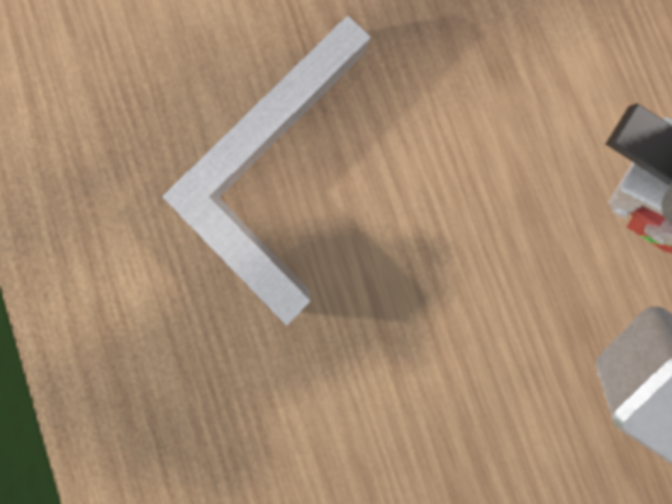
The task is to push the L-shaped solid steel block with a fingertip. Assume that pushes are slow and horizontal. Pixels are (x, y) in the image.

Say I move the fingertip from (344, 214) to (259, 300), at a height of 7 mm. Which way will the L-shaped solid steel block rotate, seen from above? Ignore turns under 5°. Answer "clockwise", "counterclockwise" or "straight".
clockwise
